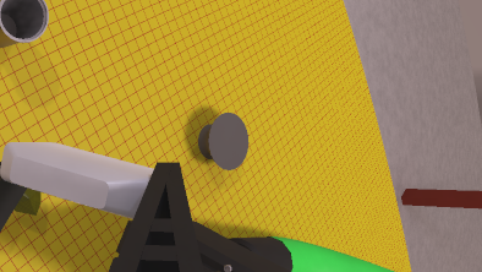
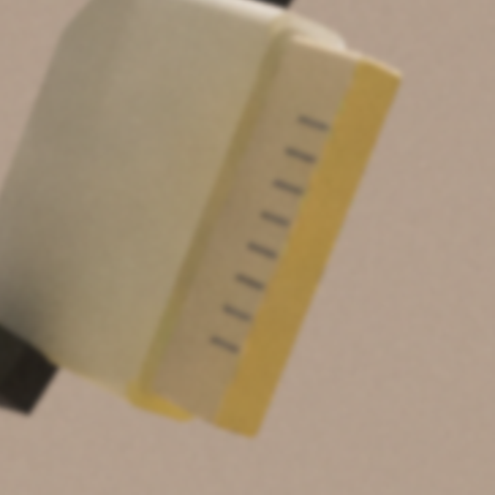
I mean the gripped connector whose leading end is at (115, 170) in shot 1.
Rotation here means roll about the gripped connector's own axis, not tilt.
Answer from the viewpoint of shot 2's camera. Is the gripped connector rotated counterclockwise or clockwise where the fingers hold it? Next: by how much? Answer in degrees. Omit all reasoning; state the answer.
14° counterclockwise
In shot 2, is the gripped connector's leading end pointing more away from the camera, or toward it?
Toward
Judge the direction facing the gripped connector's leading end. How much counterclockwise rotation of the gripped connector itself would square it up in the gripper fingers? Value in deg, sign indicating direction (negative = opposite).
-14
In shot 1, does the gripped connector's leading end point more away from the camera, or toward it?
Away
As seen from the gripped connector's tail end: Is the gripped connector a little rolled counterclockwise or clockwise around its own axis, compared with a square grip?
Clockwise
